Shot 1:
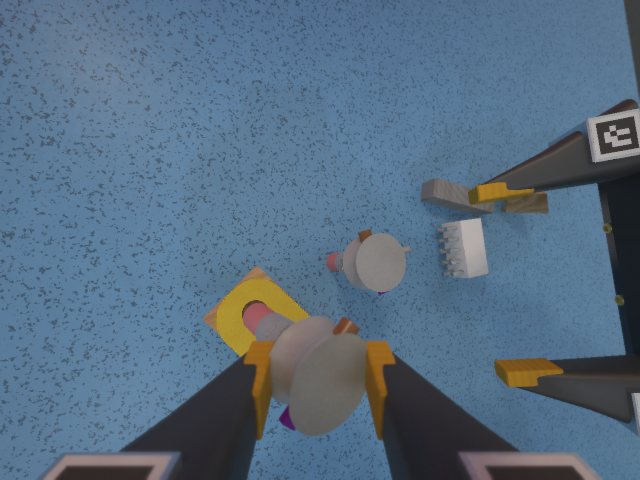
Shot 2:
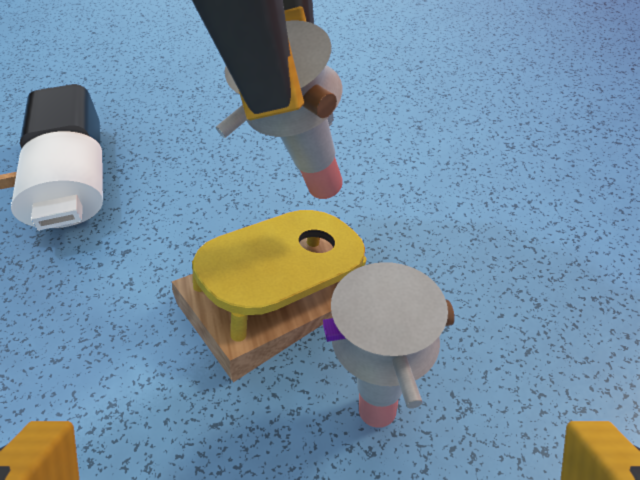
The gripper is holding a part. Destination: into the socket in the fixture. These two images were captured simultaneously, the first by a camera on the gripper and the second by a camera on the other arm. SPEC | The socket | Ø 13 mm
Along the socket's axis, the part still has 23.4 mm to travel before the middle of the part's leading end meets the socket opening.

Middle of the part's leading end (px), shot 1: (255, 315)
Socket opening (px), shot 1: (255, 313)
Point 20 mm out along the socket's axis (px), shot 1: (255, 315)
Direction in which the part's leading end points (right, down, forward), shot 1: [-0.58, -0.13, 0.80]
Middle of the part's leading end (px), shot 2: (325, 185)
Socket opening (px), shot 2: (316, 240)
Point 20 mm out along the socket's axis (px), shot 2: (324, 193)
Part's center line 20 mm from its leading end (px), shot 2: (310, 144)
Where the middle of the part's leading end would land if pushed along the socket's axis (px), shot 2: (316, 241)
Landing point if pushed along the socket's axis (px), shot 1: (255, 313)
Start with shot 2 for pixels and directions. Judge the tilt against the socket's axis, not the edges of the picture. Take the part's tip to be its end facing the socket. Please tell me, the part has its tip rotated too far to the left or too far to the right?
Too far to the right.
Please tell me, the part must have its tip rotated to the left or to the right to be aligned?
To the left.
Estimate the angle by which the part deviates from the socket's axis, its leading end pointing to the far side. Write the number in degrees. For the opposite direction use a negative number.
+22
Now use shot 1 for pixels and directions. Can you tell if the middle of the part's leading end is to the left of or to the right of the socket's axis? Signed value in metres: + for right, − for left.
+0.0001
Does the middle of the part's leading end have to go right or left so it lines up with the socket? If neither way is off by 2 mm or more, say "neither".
neither
